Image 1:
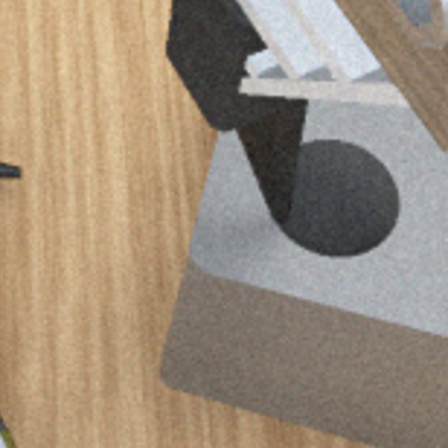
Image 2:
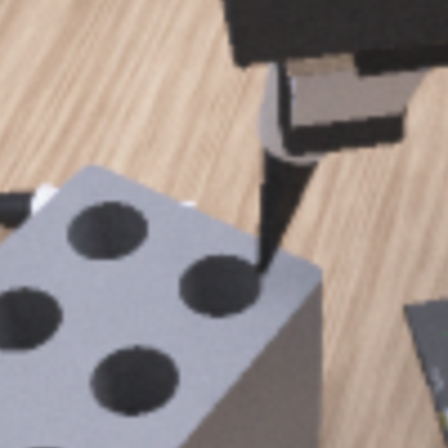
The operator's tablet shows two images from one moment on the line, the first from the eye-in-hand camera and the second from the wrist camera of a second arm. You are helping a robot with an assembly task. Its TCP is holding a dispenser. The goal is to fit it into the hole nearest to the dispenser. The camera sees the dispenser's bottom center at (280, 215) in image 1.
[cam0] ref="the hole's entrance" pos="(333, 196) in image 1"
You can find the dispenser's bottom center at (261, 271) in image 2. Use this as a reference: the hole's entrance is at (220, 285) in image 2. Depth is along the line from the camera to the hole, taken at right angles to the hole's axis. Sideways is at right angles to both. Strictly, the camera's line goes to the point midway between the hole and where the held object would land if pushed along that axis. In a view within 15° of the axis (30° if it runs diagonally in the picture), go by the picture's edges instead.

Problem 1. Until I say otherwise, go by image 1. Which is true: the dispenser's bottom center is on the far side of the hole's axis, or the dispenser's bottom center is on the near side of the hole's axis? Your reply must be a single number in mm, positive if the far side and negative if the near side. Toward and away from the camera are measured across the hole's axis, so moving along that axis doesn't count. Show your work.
Image 1: bottom at (280, 215), hole at (333, 196)
Image 2: bottom at (261, 271), hole at (220, 285)
Let g be the gap along the axis, d the offset away from image 1's camera, and s the offset to the right in image 1
s ≈ -5.2 mm
In image 1 it looks -5.2 mm out along the axis: 0.46 g + 0.89 d + 0.03 s = -5.2
In image 2 it looks 2.2 mm out along the axis: 0.67 g - 0.48 d + 0.56 s = 2.2
Solving: g = 2.6 mm, d = -7.0 mm
Answer: -7.0

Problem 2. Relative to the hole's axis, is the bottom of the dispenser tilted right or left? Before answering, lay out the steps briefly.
Bottom at (280, 215)
20 mm back along its center line: (271, 140)
If it were straight, that would be at (309, 147)
The difference has a component of 37.2 px left
At about 8.77 px/mm, that's 37.2 / 8.77 = 4.2 mm
Its back end leans asin(4.2 / 20) = 12° that way, so its bottom points right
Answer: right

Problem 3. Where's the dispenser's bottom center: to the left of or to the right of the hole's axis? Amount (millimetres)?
left, 5.2 mm
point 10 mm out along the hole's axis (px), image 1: (349, 164)
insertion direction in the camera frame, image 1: [0.06, 0.43, 0.90]
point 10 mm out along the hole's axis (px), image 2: (217, 251)
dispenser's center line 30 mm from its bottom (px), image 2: (285, 178)
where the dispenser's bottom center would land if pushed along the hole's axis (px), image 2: (262, 279)
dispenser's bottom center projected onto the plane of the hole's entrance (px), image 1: (277, 223)
